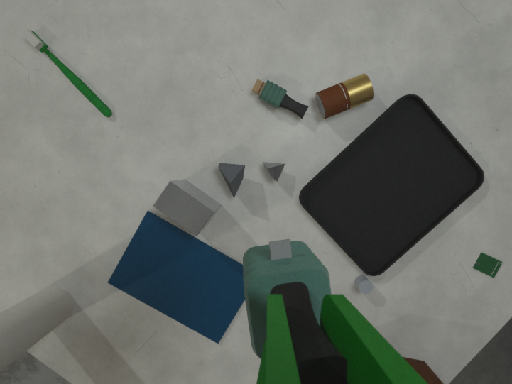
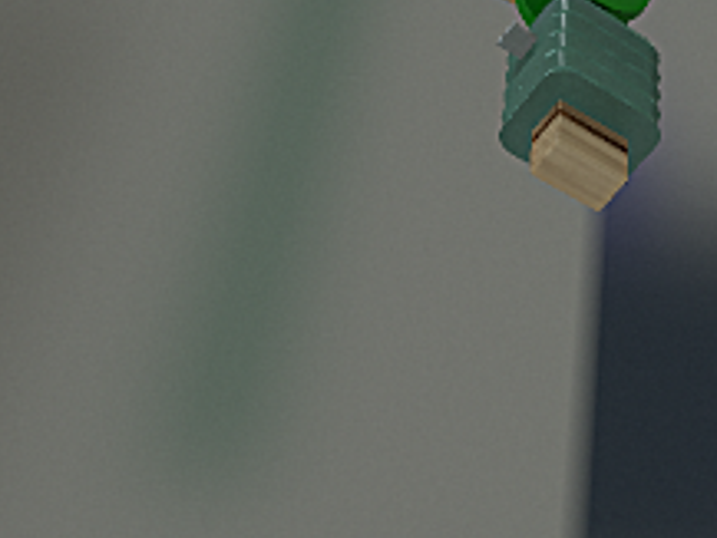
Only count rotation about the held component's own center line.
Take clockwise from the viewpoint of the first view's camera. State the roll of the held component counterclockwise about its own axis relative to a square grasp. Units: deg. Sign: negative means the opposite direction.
+7
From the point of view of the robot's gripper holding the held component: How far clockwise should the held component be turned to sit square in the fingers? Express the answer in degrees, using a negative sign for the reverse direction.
+7
